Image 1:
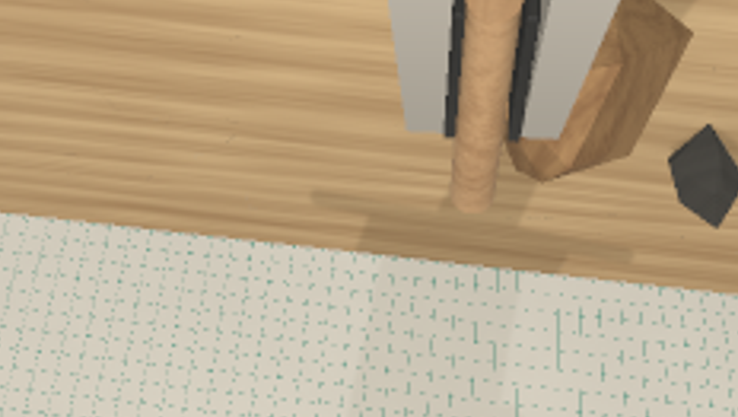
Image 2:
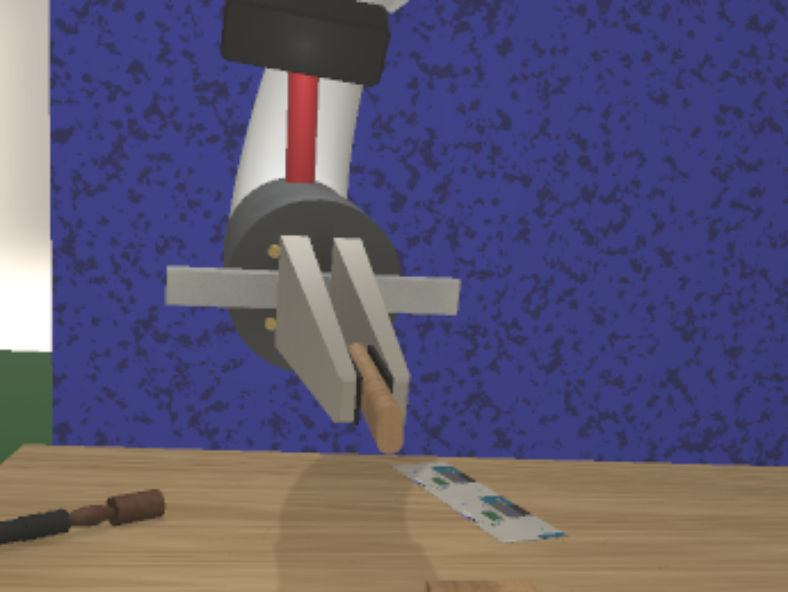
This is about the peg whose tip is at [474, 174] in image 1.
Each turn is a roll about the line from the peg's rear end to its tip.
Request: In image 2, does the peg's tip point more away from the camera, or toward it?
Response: toward
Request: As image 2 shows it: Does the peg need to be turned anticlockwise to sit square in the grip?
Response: no
